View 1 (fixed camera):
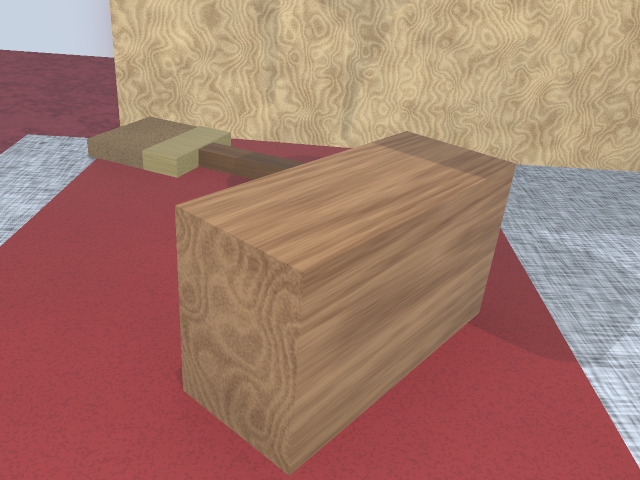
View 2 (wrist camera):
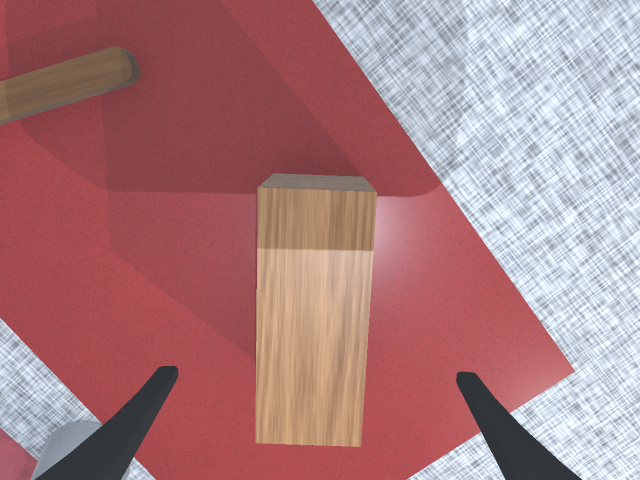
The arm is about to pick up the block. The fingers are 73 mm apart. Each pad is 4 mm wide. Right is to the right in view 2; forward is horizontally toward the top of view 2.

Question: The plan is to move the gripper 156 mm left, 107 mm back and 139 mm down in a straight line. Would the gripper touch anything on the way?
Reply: No.
